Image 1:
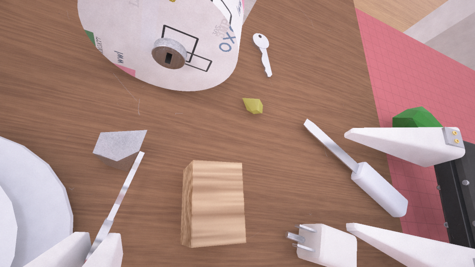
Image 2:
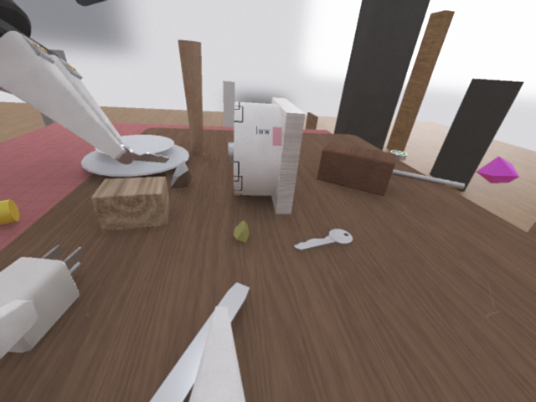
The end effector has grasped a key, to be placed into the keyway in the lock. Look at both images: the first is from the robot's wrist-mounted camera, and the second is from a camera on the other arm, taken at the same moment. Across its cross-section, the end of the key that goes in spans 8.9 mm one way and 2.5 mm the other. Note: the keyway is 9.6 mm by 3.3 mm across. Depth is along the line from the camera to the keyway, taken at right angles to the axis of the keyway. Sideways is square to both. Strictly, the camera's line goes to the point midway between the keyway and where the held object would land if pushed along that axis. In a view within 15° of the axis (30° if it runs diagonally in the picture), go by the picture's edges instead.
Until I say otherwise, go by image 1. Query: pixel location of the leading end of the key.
(142, 152)
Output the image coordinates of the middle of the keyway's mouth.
(168, 58)
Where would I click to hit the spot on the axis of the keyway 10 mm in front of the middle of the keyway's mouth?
(164, 71)
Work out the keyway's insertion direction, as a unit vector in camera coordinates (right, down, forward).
[0.10, -0.90, 0.42]
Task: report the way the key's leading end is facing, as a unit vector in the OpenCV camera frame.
[0.23, -0.86, 0.46]
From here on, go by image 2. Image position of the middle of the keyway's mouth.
(228, 152)
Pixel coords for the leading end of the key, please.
(168, 158)
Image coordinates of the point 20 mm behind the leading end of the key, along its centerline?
(147, 156)
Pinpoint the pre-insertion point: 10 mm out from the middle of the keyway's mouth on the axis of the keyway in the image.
(218, 152)
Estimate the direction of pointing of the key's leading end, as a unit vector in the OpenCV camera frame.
[1.00, 0.09, 0.00]
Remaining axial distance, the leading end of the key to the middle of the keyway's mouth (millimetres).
57.4 mm
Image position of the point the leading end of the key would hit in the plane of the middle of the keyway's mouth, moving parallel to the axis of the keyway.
(228, 160)
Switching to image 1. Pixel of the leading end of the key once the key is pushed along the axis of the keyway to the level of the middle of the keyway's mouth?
(167, 66)
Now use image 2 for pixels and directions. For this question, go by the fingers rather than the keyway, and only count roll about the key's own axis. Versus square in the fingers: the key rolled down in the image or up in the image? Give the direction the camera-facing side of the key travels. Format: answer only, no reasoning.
down
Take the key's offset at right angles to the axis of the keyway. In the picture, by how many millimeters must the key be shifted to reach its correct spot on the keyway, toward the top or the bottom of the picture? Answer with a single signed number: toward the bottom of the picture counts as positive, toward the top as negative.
-7.7 mm
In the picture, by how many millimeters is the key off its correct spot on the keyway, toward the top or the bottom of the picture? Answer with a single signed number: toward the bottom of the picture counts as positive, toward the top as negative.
+7.7 mm
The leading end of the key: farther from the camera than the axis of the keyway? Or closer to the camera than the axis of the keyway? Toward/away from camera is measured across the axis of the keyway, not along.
farther
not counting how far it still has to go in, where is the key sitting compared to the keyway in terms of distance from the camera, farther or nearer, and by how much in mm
farther, 2.4 mm
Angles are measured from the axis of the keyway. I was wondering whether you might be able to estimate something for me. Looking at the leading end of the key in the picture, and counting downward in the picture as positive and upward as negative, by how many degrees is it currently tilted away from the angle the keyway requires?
+3°
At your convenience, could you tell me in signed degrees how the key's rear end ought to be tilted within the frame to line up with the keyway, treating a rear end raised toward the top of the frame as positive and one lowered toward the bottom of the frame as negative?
-3°
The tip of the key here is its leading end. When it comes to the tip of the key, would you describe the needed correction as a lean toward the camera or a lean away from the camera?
Away
